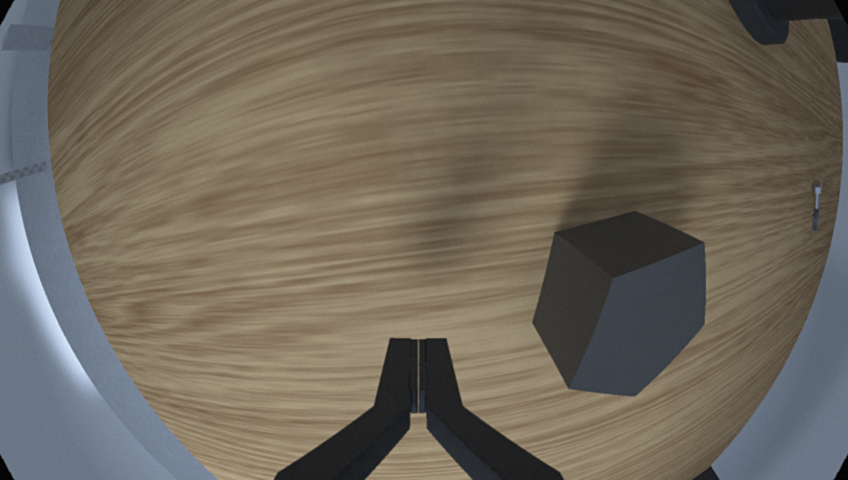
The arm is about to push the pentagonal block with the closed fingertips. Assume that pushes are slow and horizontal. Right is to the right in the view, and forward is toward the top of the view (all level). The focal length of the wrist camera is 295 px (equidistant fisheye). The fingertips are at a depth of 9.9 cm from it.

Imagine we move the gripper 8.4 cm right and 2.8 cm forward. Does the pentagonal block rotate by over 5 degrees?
Yes.

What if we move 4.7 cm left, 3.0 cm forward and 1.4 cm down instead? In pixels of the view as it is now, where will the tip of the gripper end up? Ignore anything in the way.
(290, 257)
